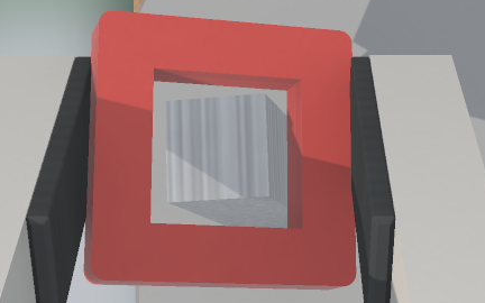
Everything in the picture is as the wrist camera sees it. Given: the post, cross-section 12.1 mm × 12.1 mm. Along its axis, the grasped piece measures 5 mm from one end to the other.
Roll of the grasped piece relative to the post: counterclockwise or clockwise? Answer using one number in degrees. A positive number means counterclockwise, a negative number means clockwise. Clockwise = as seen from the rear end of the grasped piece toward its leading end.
-2.3
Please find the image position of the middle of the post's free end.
(216, 147)
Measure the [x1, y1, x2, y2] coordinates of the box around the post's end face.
[165, 93, 269, 202]
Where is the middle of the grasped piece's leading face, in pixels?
(216, 157)
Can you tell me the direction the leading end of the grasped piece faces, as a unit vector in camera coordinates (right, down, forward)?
[-0.29, 0.22, 0.93]
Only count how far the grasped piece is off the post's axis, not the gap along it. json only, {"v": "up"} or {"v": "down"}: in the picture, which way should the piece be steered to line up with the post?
{"v": "up"}
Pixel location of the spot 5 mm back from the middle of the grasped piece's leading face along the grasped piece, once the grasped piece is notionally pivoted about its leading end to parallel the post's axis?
(204, 150)
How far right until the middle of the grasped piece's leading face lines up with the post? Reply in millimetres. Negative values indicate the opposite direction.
-3.5
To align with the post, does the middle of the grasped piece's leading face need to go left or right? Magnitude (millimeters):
left, 3.5 mm
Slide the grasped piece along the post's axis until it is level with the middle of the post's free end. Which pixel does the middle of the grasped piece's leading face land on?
(245, 176)
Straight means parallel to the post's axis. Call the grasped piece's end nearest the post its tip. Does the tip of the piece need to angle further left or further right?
Further right
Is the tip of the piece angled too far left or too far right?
Too far left
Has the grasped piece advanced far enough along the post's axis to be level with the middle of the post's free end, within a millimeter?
no
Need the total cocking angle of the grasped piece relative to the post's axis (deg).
27.4°
